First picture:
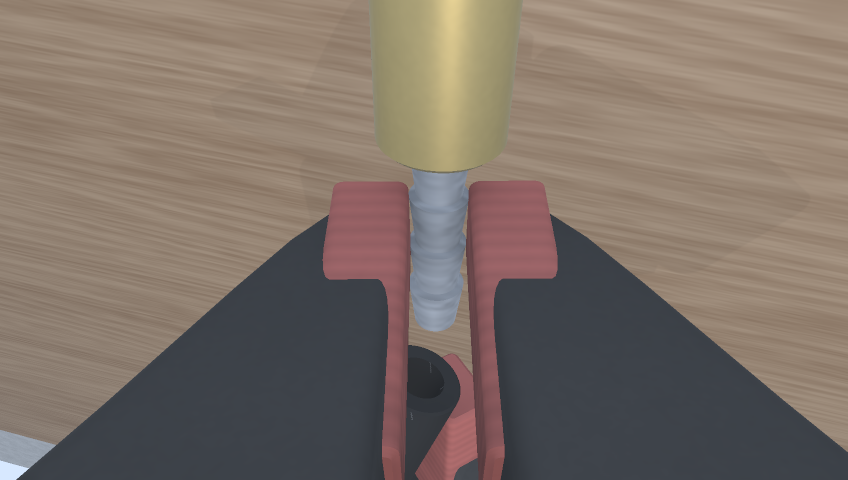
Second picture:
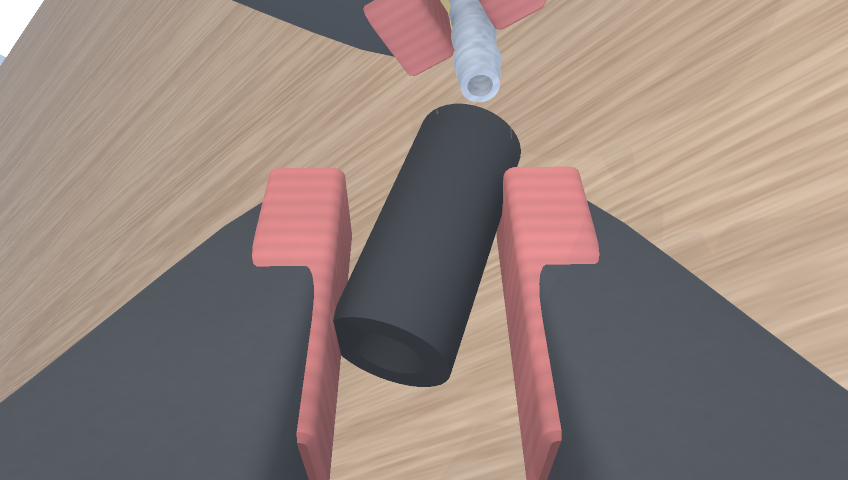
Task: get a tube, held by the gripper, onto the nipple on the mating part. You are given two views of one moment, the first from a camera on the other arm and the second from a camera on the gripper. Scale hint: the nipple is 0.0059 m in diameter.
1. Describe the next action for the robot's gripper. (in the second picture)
Swing the tube's back end 19.5 degrees right and 3.6 degrees towards the camera, pivoting on its leading end. Move the tube 1.8 mm right. Then guide it straight on.

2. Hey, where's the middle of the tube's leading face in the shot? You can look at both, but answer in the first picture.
[420, 377]

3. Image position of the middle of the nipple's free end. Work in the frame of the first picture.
[435, 316]

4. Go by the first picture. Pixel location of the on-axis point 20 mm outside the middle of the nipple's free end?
[431, 417]

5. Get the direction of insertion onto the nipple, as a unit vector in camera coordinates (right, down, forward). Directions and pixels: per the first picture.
[0.01, -0.77, -0.64]

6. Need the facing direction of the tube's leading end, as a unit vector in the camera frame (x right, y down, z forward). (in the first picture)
[0.34, -0.76, -0.55]

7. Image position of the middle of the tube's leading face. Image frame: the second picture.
[470, 142]

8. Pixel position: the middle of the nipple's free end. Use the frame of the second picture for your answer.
[480, 85]

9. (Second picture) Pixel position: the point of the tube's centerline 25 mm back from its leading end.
[388, 349]

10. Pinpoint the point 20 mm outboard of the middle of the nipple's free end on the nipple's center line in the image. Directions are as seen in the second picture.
[495, 206]

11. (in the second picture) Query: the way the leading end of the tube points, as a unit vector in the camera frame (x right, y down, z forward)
[0.31, -0.76, 0.57]

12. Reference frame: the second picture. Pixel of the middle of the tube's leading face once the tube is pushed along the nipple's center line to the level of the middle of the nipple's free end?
[465, 86]

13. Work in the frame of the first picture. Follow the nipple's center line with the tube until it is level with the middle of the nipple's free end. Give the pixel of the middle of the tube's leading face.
[421, 321]

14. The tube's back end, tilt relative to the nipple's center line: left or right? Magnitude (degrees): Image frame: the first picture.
Left, 19.3 degrees
